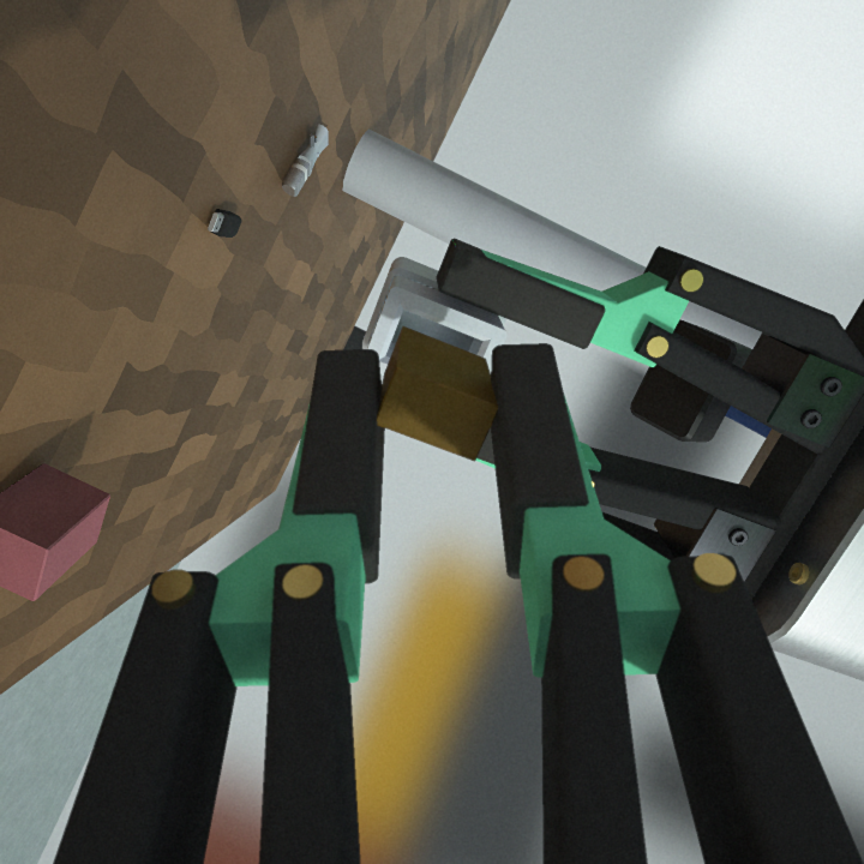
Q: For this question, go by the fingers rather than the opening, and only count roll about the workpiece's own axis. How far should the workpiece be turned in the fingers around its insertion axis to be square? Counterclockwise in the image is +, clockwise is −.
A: 24°
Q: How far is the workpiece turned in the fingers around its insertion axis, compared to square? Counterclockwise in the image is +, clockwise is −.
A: -24°
